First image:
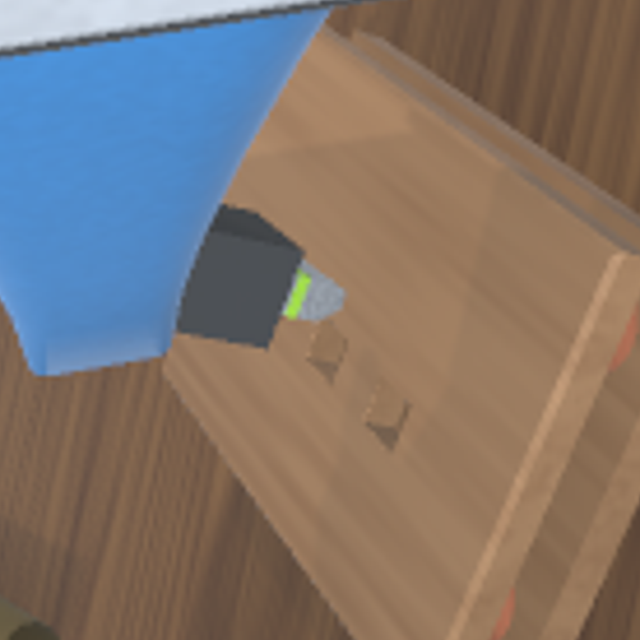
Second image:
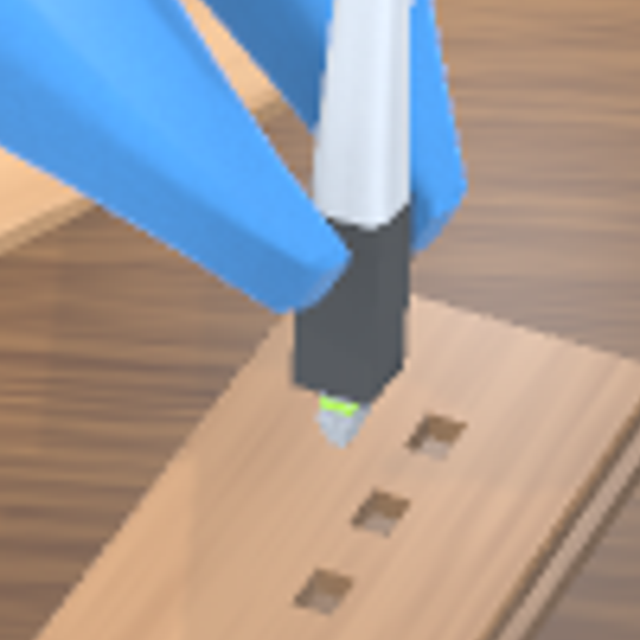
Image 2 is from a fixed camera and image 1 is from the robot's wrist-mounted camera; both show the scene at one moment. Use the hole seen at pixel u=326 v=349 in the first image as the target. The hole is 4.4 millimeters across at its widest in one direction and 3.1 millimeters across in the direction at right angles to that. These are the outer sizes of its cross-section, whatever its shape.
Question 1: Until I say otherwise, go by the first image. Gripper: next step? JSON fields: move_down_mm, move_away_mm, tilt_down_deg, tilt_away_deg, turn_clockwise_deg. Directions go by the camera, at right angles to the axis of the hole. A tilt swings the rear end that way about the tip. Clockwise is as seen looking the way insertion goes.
{"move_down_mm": 3.4, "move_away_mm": 4.6, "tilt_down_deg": -1, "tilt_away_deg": 7, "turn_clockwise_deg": 1}

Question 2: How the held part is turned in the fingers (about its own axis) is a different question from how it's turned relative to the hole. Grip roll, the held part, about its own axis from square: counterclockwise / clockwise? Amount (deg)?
Can't tell exactly from this view: somewhere between 16 deg counterclockwise and 50 deg counterclockwise. A closer look or another angle would help.

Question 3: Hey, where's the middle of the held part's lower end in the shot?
x=336, y=295

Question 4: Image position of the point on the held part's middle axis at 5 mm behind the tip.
x=268, y=281

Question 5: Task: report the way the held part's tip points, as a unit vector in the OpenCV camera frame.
[0.81, 0.12, 0.58]

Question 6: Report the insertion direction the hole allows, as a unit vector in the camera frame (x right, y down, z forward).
[0.87, 0.17, 0.47]

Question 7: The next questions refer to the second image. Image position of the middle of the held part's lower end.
x=343, y=440

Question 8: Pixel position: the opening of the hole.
x=380, y=512

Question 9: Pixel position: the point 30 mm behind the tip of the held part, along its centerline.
x=367, y=78

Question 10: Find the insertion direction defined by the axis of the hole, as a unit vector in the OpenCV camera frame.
[-0.01, 0.77, 0.64]

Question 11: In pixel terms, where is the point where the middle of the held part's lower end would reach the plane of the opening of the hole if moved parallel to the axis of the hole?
x=342, y=467

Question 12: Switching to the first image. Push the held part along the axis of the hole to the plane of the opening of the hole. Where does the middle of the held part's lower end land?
x=373, y=303
